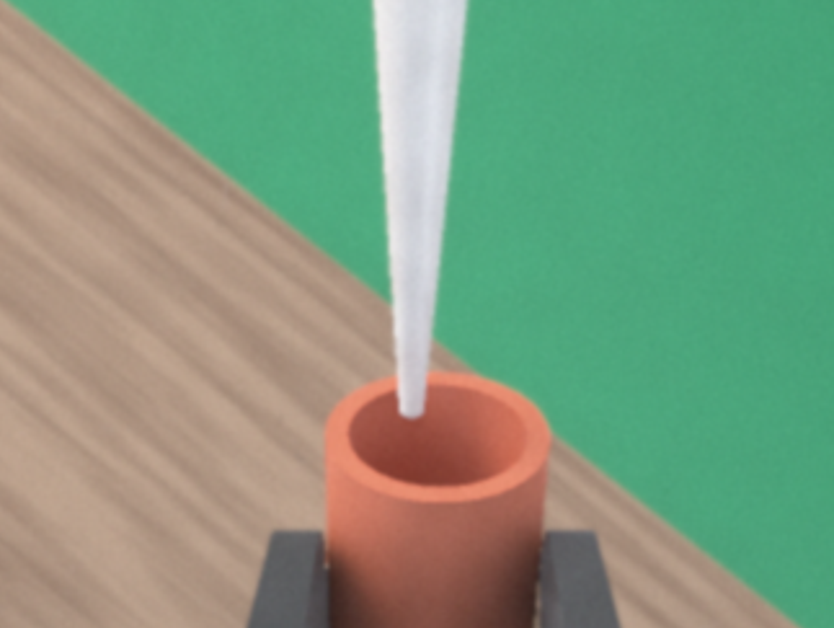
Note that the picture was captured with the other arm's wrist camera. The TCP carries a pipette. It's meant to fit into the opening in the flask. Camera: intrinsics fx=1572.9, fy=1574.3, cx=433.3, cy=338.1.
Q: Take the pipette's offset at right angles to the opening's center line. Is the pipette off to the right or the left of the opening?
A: It's off to the left.
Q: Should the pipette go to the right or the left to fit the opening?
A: It should go to the right.
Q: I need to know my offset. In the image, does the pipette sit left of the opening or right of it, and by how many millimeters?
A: Left of it, 2 mm
